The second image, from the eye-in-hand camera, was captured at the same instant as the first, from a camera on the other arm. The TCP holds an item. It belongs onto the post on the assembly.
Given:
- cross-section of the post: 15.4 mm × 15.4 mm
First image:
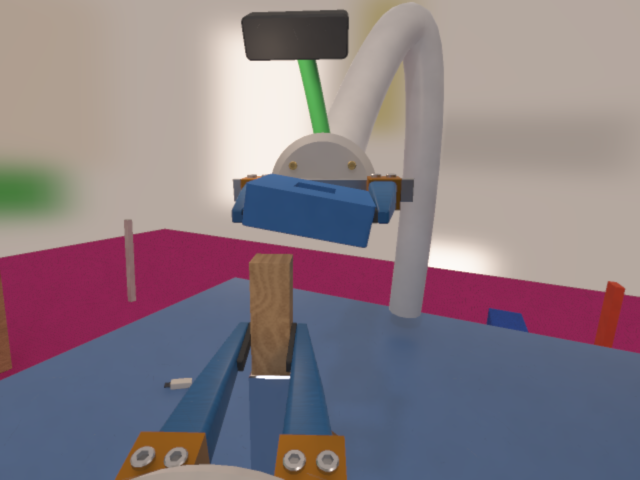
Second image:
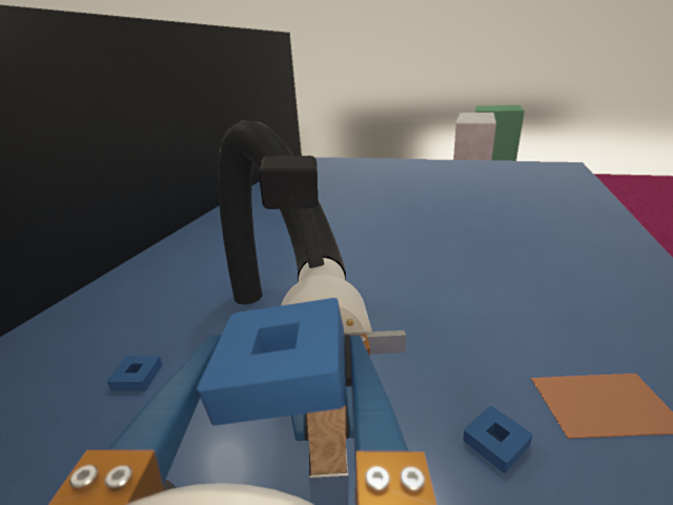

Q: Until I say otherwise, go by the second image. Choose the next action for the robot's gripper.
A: Tilt the item's back end 8.8° to the right and 4.7° toward the viewer, pivoting on its leading end. Turn it 2.8° anticlockwise, as seen from its back end. Move the item 15.0 mm to the right and 5.1 mm away from the viewer. Then guide it straight on.
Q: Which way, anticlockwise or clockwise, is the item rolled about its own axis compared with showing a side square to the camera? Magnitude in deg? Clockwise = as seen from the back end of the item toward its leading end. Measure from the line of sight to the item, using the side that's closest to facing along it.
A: 17.6° clockwise
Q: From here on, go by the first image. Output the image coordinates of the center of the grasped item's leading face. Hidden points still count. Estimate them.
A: (309, 223)
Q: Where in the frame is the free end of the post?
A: (272, 258)
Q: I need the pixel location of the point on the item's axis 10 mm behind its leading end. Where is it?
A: (313, 199)
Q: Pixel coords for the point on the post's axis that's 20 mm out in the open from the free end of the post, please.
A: (271, 208)
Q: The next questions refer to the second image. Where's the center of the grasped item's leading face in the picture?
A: (285, 370)
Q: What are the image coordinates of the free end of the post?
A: (325, 382)
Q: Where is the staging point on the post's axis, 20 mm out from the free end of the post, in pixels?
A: (323, 343)
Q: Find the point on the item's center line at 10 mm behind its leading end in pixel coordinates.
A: (279, 349)
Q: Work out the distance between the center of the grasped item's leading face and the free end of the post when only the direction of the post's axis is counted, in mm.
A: 13.3
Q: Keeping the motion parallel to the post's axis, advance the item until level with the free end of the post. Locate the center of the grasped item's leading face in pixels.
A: (288, 396)
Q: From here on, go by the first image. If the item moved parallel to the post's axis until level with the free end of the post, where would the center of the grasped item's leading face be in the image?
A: (309, 255)
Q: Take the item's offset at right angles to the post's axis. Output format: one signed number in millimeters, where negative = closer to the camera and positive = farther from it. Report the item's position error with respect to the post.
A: 4.8
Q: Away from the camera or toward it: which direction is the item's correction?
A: Toward the camera.
